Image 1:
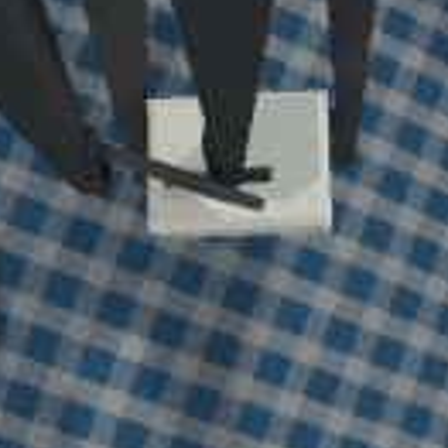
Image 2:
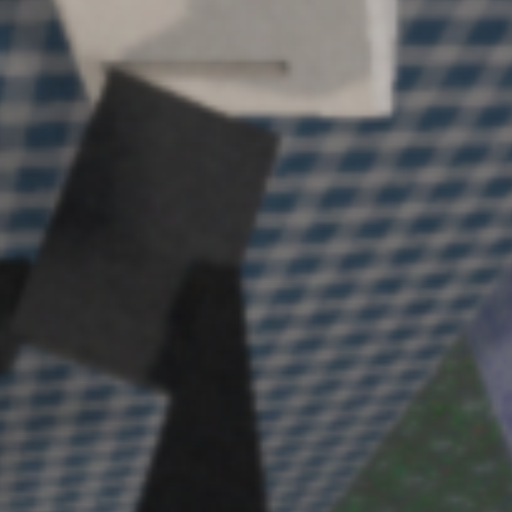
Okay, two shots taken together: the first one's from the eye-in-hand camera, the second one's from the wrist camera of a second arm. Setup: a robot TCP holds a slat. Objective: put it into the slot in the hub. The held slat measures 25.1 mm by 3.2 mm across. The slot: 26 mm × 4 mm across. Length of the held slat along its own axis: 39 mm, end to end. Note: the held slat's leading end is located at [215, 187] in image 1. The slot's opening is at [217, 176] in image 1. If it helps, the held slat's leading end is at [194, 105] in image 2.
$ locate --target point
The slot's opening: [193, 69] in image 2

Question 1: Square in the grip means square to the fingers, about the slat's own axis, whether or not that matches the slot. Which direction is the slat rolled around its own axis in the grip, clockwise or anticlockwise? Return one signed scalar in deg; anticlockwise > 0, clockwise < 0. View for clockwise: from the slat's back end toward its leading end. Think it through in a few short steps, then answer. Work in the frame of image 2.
Across its leading end, its midline runs from [109, 71] to [280, 140]
Square in the fingers, that would run from [110, 90] to [283, 121]
So it's rolled about 23° clockwise
So: -23
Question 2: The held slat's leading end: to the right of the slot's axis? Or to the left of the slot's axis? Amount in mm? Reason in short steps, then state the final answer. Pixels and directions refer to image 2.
Leading end at [194, 105], slot at [193, 69]
Gap along the axis ≈ 3.7 mm
Pushed straight in, it lands at [198, 83]
Its miss has a component of 6.7 px to the right
Scale that way ≈ 7.29 px/mm
Offset = 6.7 / 7.29 = 0.9 mm
So: 0.9 mm right
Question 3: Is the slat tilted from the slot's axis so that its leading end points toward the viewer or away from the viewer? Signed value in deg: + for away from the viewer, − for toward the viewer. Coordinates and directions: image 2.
-4
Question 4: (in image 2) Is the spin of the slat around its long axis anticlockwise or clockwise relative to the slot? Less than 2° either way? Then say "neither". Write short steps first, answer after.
Across its leading end, its midline runs from [109, 71] to [280, 140]
Matched to the slot, that would run from [110, 90] to [283, 121]
So it's rolled about 23° clockwise
So: clockwise
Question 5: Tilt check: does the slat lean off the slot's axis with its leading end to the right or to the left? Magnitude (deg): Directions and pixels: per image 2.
10° right
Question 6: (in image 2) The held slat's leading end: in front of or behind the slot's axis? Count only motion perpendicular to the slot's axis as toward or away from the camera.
behind
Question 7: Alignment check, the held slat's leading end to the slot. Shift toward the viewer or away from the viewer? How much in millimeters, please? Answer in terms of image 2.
3.1 mm toward
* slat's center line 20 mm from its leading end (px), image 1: [184, 178]
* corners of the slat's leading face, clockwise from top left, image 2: [111, 65], [283, 135], [276, 145], [107, 76]
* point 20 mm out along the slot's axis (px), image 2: [174, 197]
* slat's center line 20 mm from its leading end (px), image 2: [149, 234]
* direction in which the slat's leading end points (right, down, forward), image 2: [0.18, -0.84, 0.50]
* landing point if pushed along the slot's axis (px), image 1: [218, 189]
